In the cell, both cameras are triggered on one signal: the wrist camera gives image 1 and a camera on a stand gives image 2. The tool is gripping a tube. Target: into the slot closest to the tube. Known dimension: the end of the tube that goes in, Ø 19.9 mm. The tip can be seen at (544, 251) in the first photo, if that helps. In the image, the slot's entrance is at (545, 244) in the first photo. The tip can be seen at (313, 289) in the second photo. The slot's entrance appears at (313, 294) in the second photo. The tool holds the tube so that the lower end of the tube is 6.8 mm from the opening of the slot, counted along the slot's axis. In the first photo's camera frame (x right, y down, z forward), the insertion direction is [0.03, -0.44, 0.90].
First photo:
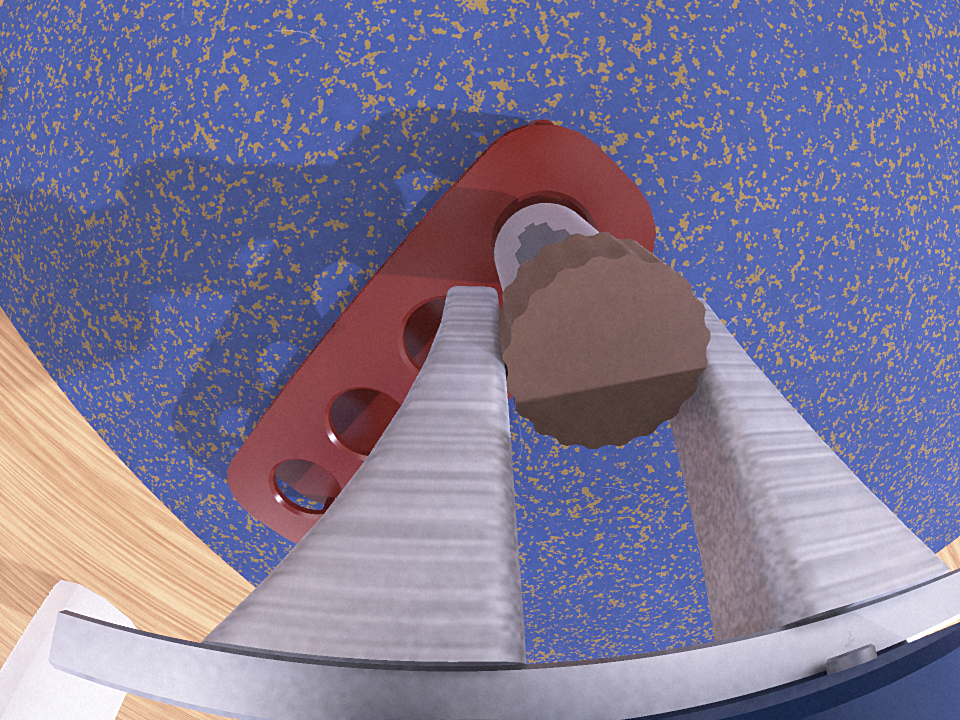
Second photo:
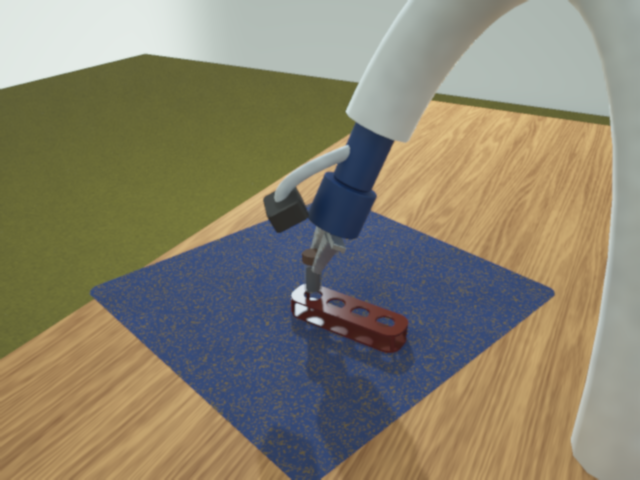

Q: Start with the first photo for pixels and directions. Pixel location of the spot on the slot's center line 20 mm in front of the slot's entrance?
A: (555, 271)
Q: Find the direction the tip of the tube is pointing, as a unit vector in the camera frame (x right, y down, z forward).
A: [-0.05, -0.45, 0.89]
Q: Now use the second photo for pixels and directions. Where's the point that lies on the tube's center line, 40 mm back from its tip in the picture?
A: (313, 258)
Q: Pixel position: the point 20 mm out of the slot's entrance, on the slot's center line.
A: (313, 279)
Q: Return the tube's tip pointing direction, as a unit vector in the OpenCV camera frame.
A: [-0.01, 0.92, 0.40]
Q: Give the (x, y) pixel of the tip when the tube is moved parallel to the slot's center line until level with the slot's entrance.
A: (313, 294)
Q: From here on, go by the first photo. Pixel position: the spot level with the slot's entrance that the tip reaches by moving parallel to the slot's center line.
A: (541, 243)
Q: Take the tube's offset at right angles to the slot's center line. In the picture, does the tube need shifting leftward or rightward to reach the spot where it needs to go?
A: It needs shifting rightward.
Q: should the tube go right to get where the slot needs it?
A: yes
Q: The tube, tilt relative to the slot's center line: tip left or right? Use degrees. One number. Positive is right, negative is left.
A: -5
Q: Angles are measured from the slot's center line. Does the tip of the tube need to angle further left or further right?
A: Further right
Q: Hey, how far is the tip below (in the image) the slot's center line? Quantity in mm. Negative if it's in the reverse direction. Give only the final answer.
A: 0.0
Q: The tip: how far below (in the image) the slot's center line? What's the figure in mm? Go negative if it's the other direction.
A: 0.0
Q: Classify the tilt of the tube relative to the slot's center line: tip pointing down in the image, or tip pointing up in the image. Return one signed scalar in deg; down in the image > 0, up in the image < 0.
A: 0
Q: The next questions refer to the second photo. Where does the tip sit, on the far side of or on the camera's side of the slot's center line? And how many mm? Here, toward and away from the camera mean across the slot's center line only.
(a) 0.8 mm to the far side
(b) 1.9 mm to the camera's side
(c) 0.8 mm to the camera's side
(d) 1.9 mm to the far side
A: c
